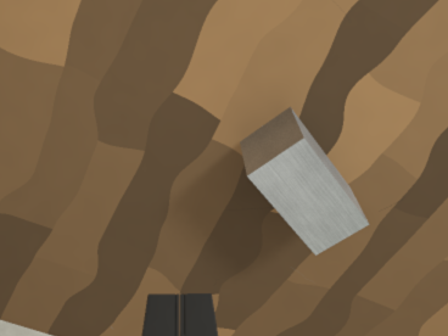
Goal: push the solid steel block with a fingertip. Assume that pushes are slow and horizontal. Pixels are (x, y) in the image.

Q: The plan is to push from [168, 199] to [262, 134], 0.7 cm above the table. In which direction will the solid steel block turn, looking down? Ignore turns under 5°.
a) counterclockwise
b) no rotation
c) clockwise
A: c
